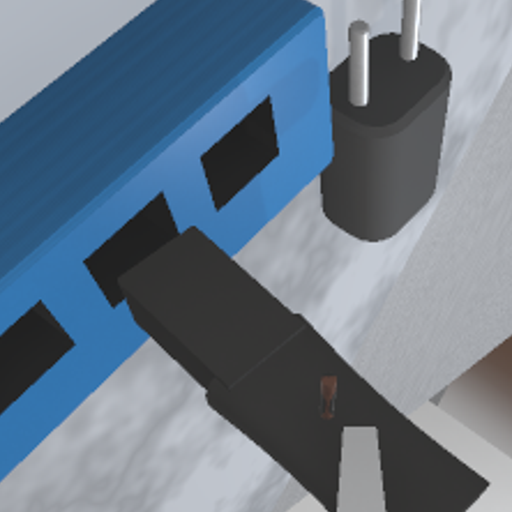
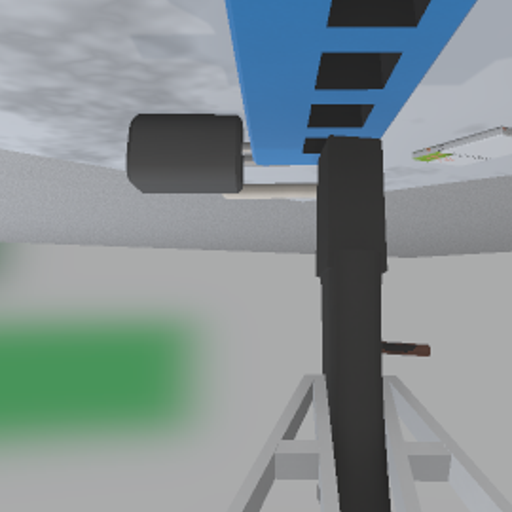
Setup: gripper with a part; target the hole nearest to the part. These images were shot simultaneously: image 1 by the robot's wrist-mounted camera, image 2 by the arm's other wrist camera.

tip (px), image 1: (161, 272)
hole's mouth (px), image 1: (136, 252)
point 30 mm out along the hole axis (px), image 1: (273, 351)
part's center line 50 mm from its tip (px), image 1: (388, 483)
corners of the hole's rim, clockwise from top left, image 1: (82, 261), (162, 190), (183, 243), (113, 309)
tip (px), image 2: (347, 148)
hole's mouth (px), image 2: (338, 116)
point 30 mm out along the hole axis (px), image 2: (346, 263)
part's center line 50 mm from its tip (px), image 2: (351, 430)
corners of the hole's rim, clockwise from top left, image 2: (311, 104), (375, 104), (362, 127), (306, 128)
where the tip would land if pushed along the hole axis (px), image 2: (346, 115)
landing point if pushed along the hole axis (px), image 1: (130, 249)

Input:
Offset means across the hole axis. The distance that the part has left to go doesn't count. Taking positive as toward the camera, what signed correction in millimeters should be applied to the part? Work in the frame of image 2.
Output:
-0.7 mm

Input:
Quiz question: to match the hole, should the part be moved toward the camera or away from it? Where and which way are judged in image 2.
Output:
Away from it

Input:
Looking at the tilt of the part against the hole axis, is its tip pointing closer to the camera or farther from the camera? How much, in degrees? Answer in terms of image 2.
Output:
farther, 6°

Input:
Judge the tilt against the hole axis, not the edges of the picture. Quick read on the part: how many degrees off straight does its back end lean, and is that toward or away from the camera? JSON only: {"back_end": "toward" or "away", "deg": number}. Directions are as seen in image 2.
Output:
{"back_end": "toward", "deg": 6}

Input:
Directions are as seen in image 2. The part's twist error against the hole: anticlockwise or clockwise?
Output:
The twist error is clockwise.

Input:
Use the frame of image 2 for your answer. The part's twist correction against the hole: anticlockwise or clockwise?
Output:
The twist correction is anticlockwise.

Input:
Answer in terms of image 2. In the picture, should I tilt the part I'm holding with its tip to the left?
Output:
Yes

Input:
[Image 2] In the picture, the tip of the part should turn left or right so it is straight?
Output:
left

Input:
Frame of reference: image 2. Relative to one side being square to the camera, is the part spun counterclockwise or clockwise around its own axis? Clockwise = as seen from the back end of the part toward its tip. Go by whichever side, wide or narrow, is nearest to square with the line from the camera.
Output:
clockwise

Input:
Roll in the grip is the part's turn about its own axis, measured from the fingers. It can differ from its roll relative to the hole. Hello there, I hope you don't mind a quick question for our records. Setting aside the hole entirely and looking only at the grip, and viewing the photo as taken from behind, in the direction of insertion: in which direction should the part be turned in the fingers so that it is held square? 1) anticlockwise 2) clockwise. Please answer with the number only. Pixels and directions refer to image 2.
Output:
1
